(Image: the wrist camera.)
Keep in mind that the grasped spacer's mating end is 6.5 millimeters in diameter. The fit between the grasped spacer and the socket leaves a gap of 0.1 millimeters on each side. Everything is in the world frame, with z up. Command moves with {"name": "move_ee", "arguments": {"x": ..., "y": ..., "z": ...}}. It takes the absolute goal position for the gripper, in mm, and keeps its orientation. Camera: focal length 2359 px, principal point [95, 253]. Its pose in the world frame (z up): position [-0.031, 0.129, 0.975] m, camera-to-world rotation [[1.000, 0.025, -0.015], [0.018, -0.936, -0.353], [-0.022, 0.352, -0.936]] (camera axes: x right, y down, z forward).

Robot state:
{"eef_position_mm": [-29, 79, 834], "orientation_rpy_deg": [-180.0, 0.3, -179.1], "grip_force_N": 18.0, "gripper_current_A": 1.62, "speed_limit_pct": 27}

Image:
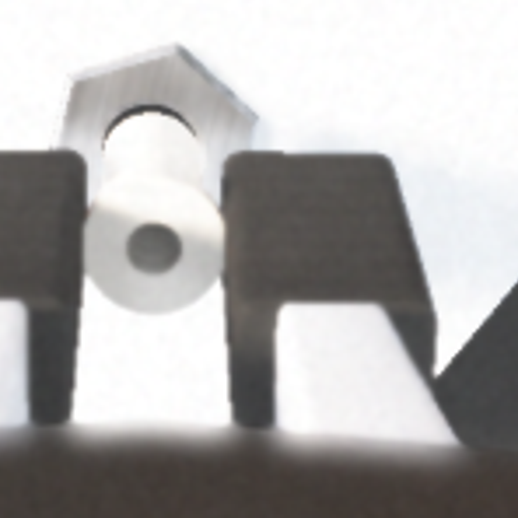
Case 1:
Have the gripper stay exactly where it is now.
{"name": "move_ee", "arguments": {"x": -29, "y": 79, "z": 834}}
